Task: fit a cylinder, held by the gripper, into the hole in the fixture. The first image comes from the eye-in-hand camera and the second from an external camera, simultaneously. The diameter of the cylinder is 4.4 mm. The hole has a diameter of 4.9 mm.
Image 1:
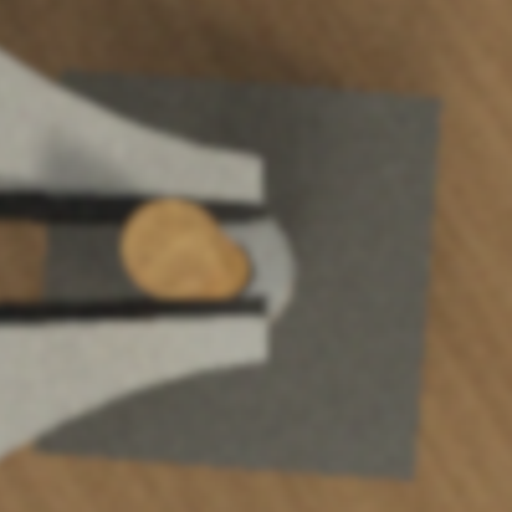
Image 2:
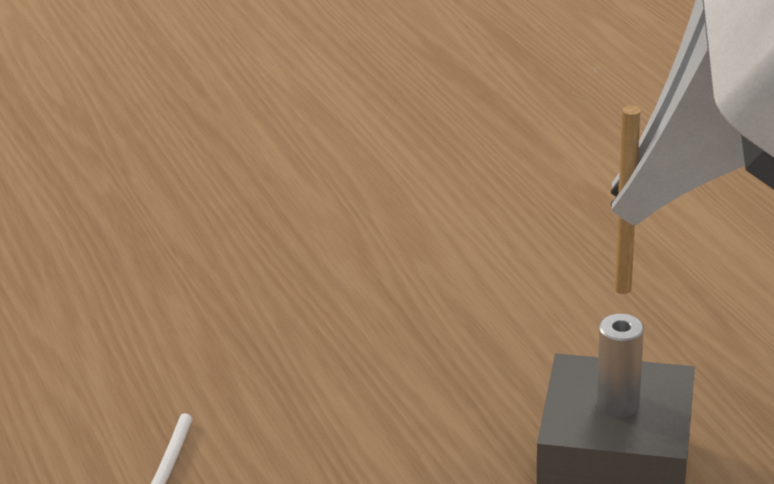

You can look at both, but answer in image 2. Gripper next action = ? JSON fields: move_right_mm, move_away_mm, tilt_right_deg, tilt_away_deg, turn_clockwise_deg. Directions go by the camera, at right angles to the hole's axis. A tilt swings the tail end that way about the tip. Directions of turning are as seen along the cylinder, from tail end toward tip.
{"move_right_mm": 0.1, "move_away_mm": 0.0, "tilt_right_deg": 0, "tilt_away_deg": 0, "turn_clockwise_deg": 0}
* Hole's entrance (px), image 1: (225, 270)
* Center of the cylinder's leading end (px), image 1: (220, 268)
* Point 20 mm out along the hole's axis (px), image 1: (214, 266)
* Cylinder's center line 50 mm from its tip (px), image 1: (175, 250)
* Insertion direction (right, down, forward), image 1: [-0.11, 0.01, 0.99]
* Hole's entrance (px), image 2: (621, 326)
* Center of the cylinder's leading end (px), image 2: (623, 289)
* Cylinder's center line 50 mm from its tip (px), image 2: (630, 121)
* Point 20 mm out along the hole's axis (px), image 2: (624, 263)
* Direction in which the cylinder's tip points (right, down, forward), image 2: [0.04, 0.83, 0.56]
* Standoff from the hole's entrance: 11.9 mm
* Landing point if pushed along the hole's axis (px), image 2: (621, 325)
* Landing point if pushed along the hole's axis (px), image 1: (226, 271)
